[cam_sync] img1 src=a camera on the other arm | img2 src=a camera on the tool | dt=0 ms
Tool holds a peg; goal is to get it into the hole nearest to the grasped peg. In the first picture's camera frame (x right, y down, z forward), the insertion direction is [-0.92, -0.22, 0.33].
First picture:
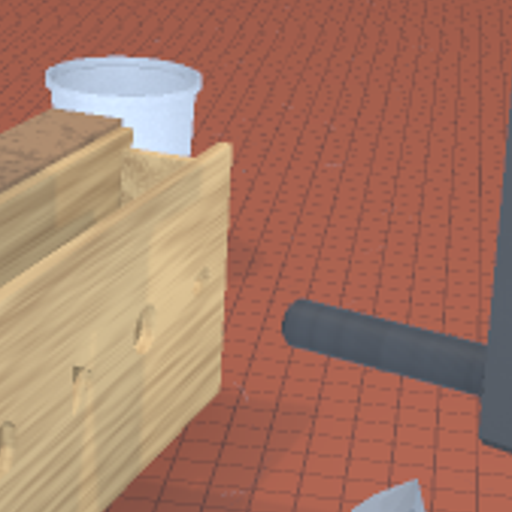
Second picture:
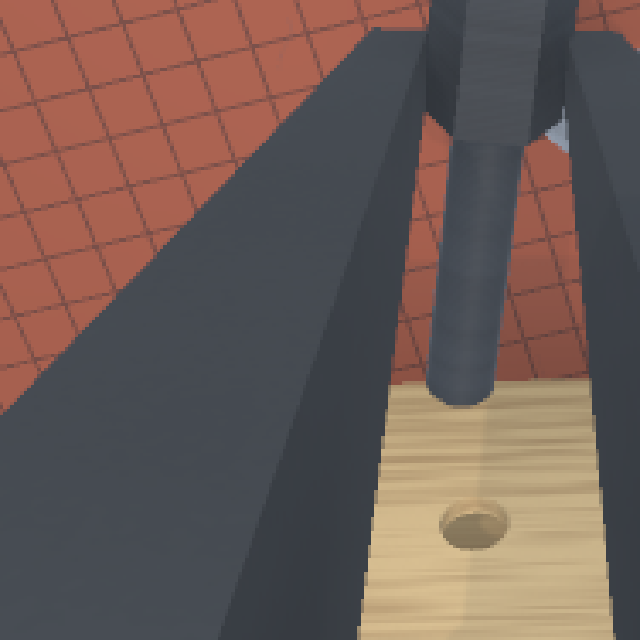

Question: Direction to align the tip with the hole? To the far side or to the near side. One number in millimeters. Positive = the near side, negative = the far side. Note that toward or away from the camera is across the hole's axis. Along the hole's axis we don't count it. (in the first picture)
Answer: -2
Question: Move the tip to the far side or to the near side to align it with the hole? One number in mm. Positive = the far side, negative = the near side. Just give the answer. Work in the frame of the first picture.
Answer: 2
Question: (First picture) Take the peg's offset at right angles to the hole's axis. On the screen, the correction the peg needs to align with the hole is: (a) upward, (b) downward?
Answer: (b) downward
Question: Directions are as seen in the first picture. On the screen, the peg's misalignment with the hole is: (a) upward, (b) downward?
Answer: (a) upward
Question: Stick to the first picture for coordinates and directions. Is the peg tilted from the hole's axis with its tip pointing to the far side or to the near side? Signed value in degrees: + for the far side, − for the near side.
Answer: 7
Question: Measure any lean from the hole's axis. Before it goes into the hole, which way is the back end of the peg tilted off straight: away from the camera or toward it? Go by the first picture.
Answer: The back end is tilted 7° toward the camera.
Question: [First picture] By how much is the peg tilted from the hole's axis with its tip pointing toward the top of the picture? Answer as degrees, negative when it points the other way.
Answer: 3
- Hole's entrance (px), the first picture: (145, 329)
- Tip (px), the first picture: (290, 320)
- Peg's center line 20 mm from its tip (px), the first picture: (391, 346)
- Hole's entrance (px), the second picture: (474, 523)
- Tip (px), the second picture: (458, 390)
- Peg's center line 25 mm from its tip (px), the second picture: (478, 222)
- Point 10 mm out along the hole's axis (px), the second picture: (471, 465)
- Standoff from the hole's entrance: 28 mm
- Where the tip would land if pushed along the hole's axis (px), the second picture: (467, 564)
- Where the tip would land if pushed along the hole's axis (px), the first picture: (148, 292)
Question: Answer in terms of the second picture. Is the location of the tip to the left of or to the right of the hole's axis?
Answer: Left
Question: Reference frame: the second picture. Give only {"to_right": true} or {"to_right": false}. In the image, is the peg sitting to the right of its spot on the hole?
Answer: {"to_right": false}
